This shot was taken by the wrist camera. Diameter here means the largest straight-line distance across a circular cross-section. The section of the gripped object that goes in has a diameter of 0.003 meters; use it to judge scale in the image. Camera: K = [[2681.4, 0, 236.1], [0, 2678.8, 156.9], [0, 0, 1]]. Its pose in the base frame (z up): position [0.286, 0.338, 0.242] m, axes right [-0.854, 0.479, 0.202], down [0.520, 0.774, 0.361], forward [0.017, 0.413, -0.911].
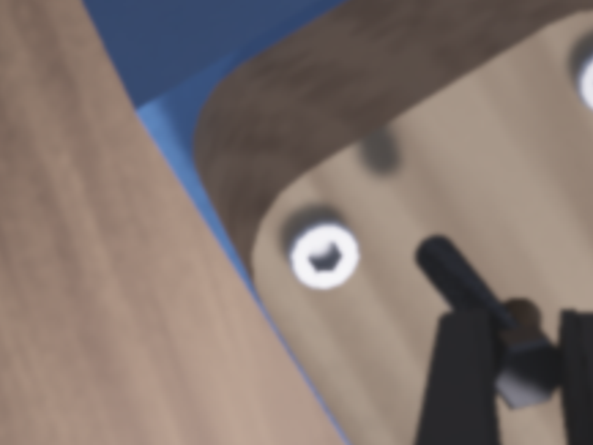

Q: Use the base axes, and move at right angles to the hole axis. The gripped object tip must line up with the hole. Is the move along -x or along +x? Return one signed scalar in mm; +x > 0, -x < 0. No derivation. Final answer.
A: -3
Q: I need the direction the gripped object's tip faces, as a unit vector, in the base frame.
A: [0.05, -0.11, -0.99]
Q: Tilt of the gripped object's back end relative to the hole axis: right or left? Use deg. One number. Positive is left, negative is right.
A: -5
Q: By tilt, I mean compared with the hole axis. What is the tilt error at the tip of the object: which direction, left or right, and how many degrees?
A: Left, 5°
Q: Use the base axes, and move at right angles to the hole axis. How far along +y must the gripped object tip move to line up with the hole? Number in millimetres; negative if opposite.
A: 11
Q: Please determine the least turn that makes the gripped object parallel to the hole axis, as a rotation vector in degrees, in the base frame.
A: [6, 3, 0]
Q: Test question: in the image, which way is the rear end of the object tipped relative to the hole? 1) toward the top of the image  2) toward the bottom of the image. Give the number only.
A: 2
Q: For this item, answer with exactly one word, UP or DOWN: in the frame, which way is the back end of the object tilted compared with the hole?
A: DOWN
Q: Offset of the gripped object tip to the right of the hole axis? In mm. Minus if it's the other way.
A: -8
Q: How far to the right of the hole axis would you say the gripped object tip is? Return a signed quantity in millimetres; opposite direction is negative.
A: -8
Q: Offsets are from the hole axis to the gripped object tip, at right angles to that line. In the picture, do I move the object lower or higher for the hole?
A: Move it lower in the picture.
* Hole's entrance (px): (515, 323)
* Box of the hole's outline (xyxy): [487, 296, 542, 348]
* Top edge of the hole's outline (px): (516, 297)
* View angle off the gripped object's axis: 35°
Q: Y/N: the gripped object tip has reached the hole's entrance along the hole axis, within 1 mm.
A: No
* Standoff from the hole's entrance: 6 mm
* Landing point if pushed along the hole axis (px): (411, 220)
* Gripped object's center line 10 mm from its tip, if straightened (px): (475, 314)
